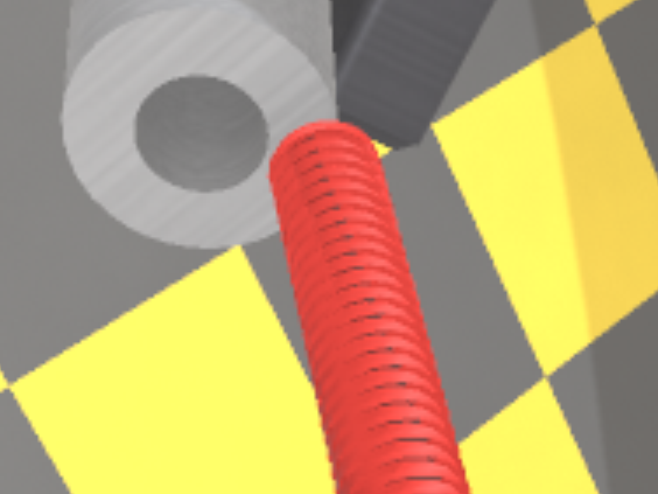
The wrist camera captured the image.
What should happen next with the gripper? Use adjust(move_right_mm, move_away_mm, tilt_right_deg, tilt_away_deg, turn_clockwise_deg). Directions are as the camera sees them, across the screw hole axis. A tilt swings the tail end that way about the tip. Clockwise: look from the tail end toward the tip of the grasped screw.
adjust(-10.5, -0.5, -6, 0, 0)

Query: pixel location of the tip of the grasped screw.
(324, 167)

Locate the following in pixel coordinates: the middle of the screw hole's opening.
(201, 135)

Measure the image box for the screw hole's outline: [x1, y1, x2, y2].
[134, 75, 268, 192]

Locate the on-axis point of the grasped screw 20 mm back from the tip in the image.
(360, 318)

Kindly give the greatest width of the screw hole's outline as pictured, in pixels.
135 px

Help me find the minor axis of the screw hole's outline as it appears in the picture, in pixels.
115 px

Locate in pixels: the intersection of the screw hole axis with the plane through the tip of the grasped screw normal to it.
(201, 160)

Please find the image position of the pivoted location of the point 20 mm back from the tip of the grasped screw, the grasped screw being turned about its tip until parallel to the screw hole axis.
(333, 319)

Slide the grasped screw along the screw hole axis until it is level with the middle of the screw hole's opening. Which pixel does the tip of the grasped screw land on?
(323, 142)
